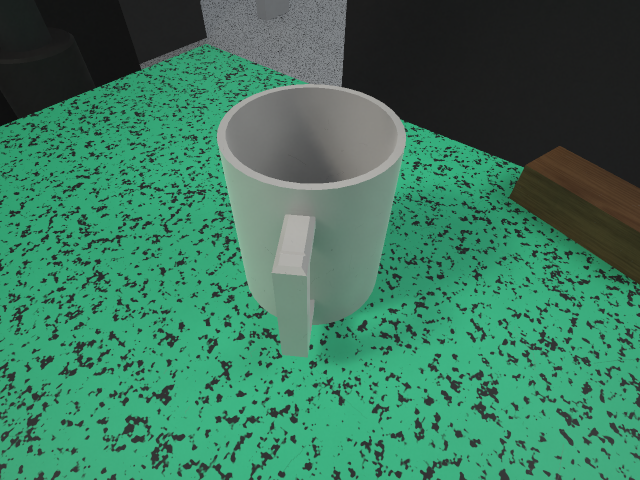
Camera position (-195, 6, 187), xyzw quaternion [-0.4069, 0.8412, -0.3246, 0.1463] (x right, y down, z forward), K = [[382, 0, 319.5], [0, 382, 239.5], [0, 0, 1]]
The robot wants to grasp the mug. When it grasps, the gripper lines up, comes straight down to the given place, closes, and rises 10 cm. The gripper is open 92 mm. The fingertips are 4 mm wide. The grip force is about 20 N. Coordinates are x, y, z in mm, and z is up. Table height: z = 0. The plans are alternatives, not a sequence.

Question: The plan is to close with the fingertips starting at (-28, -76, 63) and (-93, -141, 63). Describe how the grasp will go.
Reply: It slips out as the fingers close.

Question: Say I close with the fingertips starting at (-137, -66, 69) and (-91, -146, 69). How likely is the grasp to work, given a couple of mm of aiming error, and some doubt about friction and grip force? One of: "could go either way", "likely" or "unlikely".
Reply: unlikely

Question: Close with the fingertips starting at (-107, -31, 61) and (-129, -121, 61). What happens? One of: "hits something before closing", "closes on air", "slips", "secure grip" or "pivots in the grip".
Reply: secure grip
